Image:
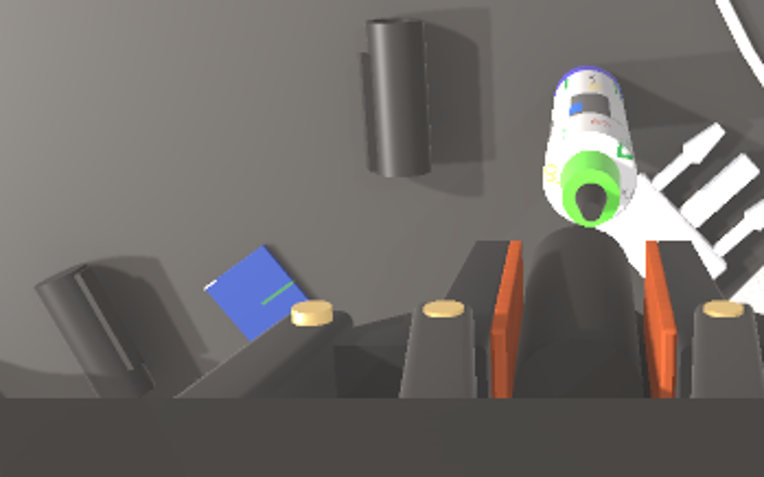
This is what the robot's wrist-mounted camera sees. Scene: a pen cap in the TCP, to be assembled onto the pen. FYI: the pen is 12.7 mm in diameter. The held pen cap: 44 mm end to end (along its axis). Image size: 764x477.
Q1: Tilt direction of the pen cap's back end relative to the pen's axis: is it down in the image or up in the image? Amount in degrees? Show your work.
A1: Leading end at (579, 273)
30 mm back along its center line: (578, 351)
If it were straight, that would be at (578, 338)
The difference has a component of 13.1 px down in the image
At about 6.76 px/mm, that's 13.1 / 6.76 = 1.9 mm
Its back end leans asin(1.9 / 30) = 4° that way, so its leading end points up in the image
So: 4° down
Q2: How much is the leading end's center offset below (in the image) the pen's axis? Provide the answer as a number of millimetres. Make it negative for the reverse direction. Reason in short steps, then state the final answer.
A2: Leading end at (579, 273), pen at (591, 212)
Gap along the axis ≈ 30.0 mm
Pushed straight on, it lands at (579, 225)
Its miss has a component of 13.5 px down in the image
Scale that way ≈ 5.18 px/mm
Offset = 13.5 / 5.18 = 2.6 mm
So: +2.6
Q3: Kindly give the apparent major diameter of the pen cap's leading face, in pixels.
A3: 103
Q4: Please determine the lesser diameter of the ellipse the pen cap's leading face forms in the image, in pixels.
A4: 95
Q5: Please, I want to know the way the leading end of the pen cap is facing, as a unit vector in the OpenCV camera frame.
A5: [0.00, -0.37, 0.93]
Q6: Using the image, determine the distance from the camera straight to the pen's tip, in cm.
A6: 21.5 cm
